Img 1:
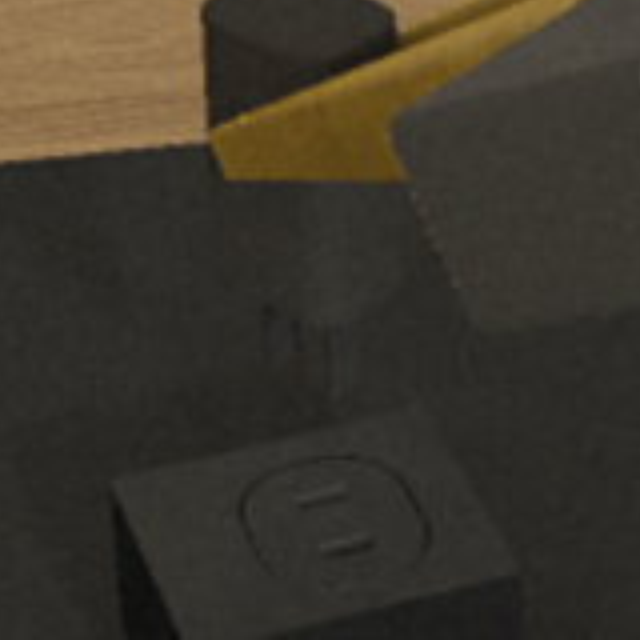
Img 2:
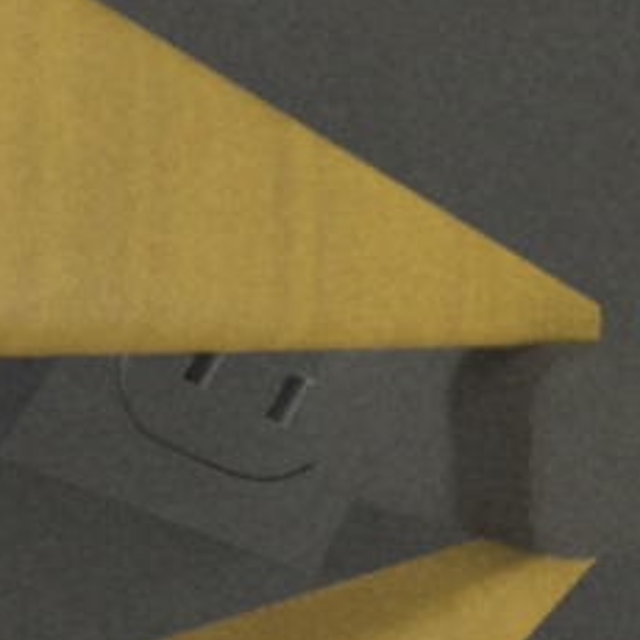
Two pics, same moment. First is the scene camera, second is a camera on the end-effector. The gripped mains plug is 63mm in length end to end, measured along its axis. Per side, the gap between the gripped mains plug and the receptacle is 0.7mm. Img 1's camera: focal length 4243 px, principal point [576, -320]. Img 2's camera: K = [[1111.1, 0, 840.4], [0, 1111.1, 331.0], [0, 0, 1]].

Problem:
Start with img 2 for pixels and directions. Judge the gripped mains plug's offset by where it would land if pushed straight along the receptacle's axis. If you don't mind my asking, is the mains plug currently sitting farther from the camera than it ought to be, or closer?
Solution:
farther

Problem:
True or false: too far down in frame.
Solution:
True

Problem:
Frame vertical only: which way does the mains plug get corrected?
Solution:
Toward the top

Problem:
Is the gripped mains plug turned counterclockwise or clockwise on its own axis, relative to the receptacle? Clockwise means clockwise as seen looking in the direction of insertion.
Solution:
counterclockwise

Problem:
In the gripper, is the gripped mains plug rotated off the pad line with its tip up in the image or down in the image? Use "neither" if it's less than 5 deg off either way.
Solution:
neither

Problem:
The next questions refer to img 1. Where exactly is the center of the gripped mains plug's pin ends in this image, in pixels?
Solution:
[313, 374]

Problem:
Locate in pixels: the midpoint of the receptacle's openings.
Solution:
[334, 522]

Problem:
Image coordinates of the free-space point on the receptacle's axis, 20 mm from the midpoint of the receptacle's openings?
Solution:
[327, 412]

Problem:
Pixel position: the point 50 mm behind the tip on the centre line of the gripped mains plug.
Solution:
[301, 86]

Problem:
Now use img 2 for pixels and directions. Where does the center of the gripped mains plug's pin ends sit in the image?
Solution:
[357, 404]

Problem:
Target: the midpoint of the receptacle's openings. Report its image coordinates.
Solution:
[248, 378]

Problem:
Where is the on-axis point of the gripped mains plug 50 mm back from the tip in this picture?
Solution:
[575, 438]

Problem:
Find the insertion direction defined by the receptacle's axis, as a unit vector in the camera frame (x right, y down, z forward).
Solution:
[-0.75, -0.02, 0.66]

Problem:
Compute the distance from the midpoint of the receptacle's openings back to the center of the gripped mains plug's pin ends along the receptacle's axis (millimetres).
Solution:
23.1 mm

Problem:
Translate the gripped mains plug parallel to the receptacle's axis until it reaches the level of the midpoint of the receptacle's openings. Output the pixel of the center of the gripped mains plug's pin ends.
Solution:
[285, 395]

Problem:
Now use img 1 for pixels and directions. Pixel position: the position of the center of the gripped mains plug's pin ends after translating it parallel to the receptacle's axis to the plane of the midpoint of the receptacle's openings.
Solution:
[320, 500]

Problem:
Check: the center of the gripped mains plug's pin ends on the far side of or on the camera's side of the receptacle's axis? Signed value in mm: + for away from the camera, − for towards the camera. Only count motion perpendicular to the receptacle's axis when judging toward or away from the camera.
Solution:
5.6
